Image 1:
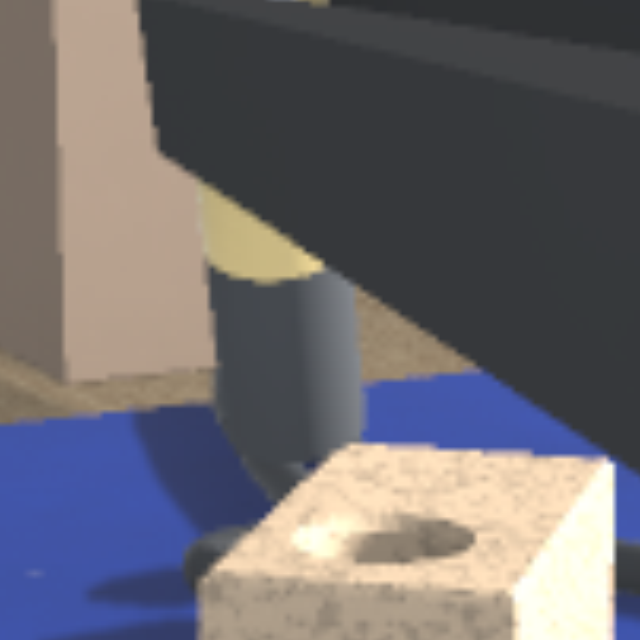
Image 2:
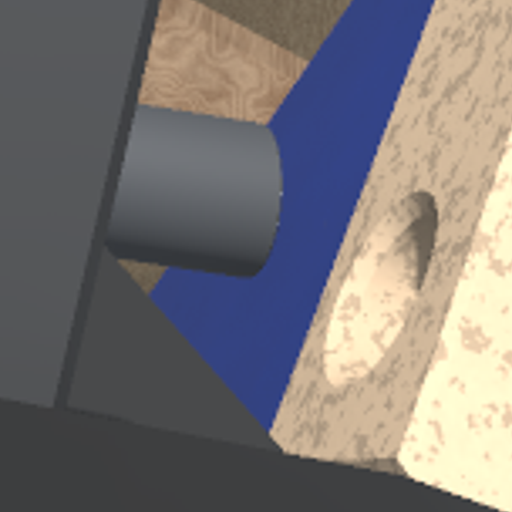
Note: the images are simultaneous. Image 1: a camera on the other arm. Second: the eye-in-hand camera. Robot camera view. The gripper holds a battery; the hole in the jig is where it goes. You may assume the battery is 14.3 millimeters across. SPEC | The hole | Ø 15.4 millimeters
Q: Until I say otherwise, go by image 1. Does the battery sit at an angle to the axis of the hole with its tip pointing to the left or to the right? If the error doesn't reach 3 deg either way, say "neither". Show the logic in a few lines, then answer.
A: Tip at (295, 426)
20 mm back along its center line: (278, 256)
If it were straight, that would be at (294, 230)
The difference has a component of 14.8 px to the left
At about 10.16 px/mm, that's 14.8 / 10.16 = 1.5 mm
Its tail end leans asin(1.5 / 20) = 4° that way, so its tip points to the right
Final answer: right
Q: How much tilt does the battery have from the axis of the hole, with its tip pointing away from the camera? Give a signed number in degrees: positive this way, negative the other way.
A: +20
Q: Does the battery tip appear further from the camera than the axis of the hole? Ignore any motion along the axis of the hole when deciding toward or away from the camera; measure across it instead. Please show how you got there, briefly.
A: Image 1: tip at (295, 426), hole at (384, 537)
Image 2: tip at (256, 200), hole at (379, 287)
Let g be the gap along the axis, d the offset away from image 1's camera, and s the offset to the right in image 1
s ≈ -9.0 mm
In image 1 it looks 11.3 mm out along the axis: 0.96 g + 0.27 d = 11.3
In image 2 it looks -1.6 mm across the axis (down is positive): -0.86 d - 0.52 s = -1.6
Solving: g = 9.7 mm, d = 7.3 mm
Final answer: yes
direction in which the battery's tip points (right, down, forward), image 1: [0.06, 0.78, 0.63]
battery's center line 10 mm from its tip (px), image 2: (153, 184)
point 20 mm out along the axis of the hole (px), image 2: (171, 173)
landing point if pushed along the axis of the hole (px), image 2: (350, 251)
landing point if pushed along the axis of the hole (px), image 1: (295, 518)
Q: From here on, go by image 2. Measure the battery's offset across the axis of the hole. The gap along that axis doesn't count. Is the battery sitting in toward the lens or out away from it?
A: out
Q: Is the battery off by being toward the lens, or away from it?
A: Away from the lens, 11.5 mm.
